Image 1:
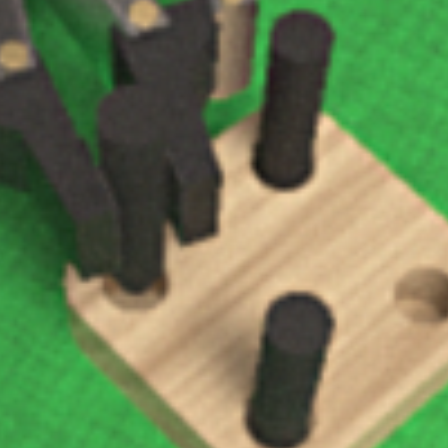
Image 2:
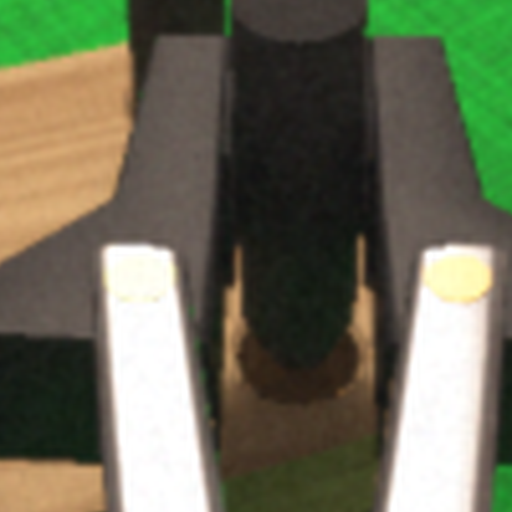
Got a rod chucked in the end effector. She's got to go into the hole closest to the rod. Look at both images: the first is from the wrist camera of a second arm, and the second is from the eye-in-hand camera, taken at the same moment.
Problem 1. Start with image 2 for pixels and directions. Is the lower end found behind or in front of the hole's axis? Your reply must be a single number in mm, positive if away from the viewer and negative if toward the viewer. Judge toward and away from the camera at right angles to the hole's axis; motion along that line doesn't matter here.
0

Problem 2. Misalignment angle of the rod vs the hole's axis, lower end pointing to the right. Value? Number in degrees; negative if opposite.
0
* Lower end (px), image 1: [135, 281]
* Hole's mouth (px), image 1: [134, 279]
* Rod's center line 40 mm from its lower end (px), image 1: [132, 138]
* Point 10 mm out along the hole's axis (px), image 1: [134, 248]
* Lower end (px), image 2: [298, 346]
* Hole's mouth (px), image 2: [298, 351]
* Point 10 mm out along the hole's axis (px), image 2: [298, 287]
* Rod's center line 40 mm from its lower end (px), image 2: [298, 46]
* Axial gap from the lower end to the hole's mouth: 0 mm
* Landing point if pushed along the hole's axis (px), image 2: [298, 347]
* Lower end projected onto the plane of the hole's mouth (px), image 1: [135, 281]

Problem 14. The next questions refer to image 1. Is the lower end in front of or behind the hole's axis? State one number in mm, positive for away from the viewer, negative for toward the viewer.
0
